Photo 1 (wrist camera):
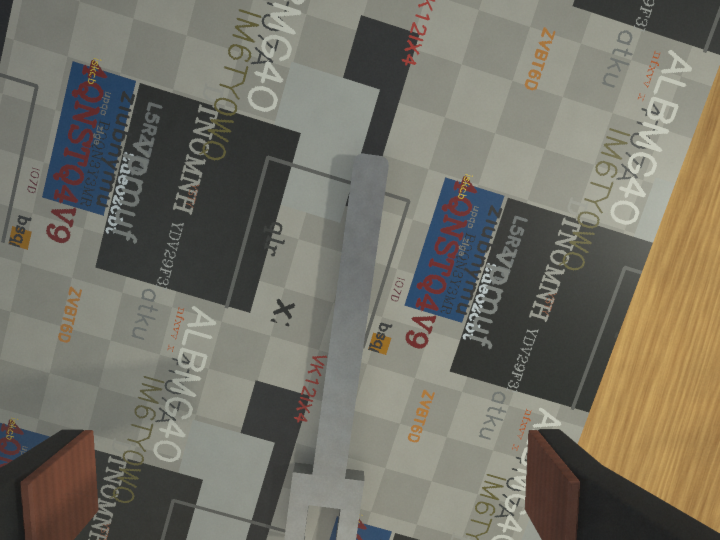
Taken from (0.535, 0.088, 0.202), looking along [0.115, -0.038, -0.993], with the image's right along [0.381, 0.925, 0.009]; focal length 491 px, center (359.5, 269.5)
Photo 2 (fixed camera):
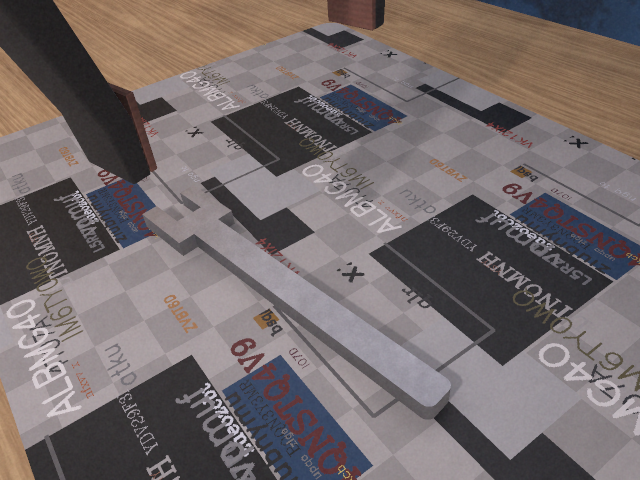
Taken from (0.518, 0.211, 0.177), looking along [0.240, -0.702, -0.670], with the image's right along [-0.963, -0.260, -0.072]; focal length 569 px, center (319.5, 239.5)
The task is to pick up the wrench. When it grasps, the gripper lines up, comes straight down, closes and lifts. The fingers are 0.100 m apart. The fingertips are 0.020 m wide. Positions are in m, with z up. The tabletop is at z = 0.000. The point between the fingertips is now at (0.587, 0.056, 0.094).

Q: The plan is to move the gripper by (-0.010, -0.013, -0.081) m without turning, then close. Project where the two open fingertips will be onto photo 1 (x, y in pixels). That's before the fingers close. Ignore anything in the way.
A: (164, 352) and (416, 352)

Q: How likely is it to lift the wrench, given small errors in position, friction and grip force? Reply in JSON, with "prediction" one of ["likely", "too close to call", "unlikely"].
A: {"prediction": "unlikely"}

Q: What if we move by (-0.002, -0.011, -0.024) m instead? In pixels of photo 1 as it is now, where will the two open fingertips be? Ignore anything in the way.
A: (102, 432) and (456, 432)

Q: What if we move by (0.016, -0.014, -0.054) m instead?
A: (160, 443) and (449, 443)

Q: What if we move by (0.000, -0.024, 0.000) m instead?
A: (6, 506) and (432, 505)

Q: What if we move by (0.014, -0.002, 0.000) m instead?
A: (116, 524) and (539, 523)

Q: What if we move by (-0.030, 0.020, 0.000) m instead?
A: (118, 319) and (563, 320)
